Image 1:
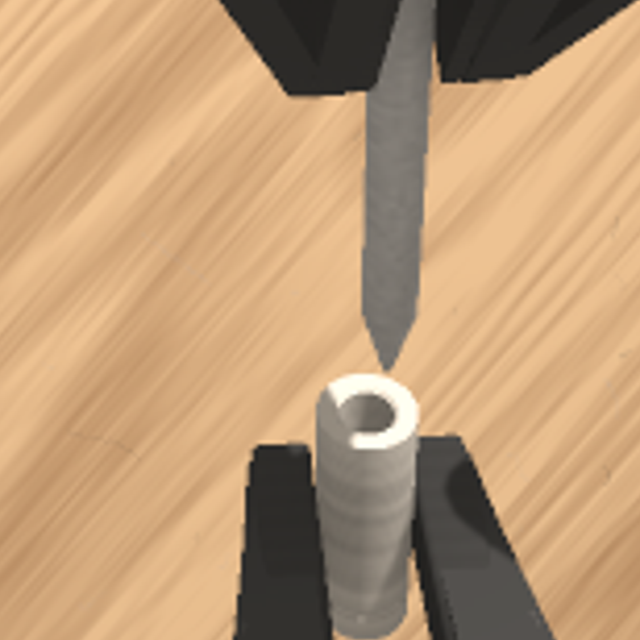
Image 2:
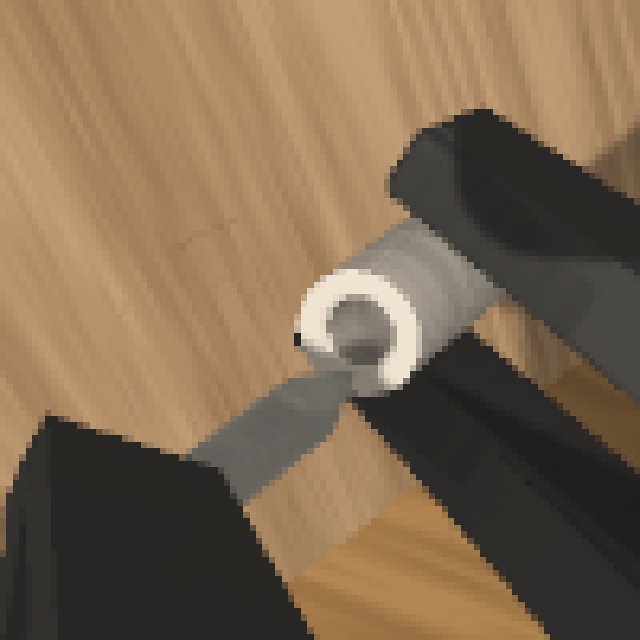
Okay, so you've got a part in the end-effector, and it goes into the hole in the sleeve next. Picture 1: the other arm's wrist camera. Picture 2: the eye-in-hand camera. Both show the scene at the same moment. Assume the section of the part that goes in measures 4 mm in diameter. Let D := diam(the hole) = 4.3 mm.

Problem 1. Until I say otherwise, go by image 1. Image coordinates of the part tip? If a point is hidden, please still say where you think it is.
(386, 369)

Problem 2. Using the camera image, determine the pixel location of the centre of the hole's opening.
(367, 410)

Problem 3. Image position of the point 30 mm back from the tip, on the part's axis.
(401, 29)

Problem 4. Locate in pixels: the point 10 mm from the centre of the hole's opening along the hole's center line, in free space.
(369, 318)

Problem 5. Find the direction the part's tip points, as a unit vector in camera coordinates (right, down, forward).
[0.10, 0.80, 0.59]

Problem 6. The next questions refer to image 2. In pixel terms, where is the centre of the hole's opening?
(358, 333)

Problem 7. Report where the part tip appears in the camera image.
(348, 376)

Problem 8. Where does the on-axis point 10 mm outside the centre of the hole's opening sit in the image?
(287, 388)

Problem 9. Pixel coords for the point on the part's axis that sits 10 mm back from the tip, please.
(273, 434)

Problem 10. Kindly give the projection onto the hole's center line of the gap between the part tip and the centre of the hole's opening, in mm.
6.6 mm

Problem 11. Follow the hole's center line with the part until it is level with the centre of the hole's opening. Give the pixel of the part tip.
(394, 339)

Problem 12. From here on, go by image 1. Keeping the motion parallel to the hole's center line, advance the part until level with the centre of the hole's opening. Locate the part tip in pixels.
(384, 429)
